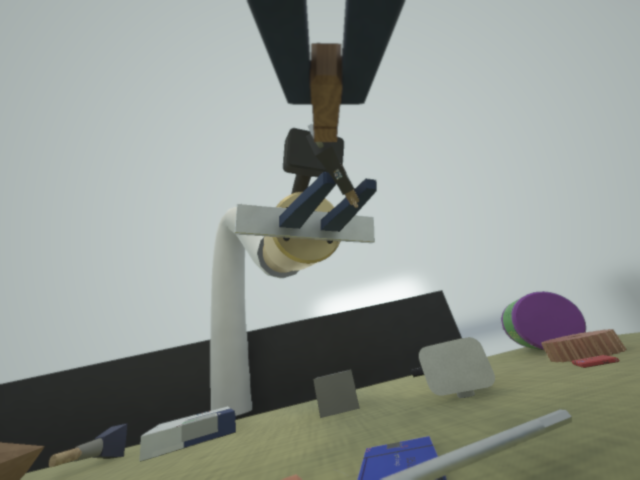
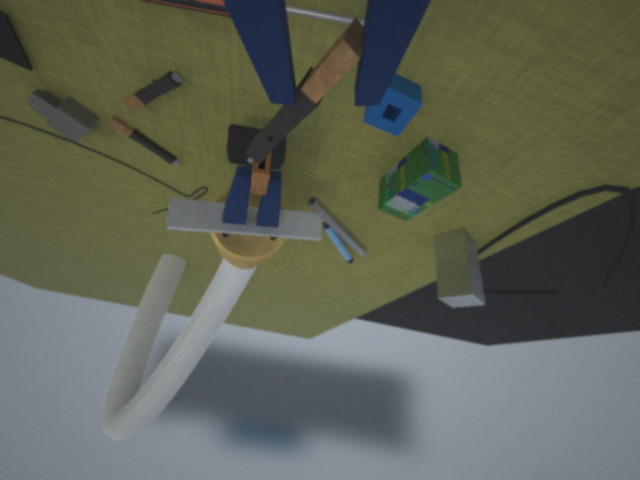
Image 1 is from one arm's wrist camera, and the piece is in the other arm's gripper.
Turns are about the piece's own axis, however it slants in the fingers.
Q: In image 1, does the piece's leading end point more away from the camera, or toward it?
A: Toward
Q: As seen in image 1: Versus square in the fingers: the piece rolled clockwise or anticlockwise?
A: Anticlockwise
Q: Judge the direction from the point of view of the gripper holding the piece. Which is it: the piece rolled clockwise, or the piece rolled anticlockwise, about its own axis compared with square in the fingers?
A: Clockwise
